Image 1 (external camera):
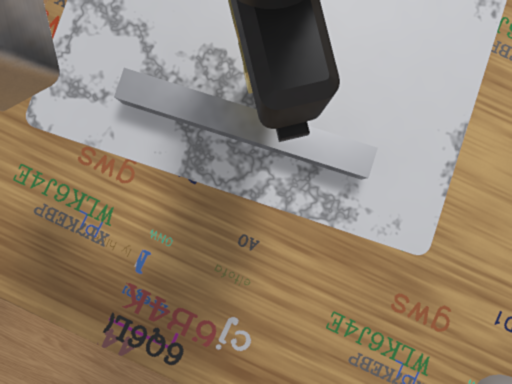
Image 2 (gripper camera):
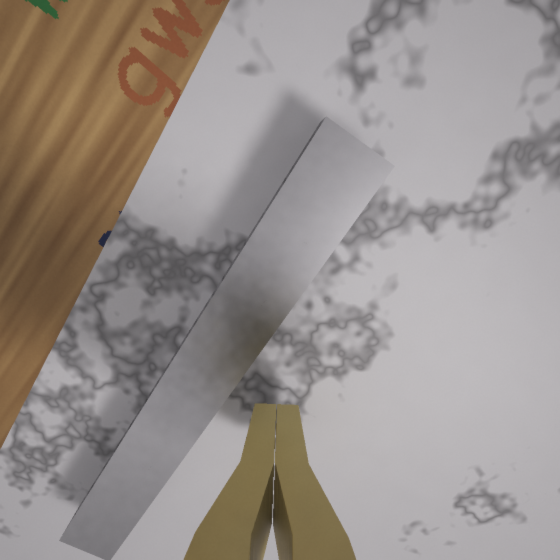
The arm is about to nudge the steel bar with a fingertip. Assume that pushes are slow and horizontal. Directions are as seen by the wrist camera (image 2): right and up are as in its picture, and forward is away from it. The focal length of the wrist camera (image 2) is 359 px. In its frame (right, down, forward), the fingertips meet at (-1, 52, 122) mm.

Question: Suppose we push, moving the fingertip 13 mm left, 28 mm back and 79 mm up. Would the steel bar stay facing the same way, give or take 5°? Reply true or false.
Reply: false

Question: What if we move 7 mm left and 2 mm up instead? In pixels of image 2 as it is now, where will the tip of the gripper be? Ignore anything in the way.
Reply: (253, 426)

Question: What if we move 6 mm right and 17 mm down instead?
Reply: (292, 482)

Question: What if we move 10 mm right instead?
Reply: (303, 432)
